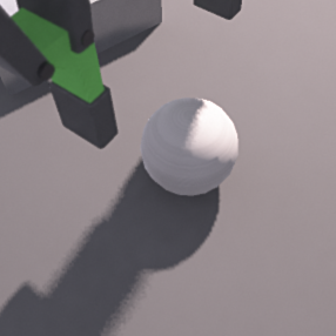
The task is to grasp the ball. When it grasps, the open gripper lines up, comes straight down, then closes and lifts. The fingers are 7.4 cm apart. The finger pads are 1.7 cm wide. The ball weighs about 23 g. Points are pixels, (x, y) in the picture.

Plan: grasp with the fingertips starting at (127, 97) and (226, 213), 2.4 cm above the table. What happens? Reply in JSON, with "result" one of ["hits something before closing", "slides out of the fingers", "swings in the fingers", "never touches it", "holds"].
{"result": "holds"}
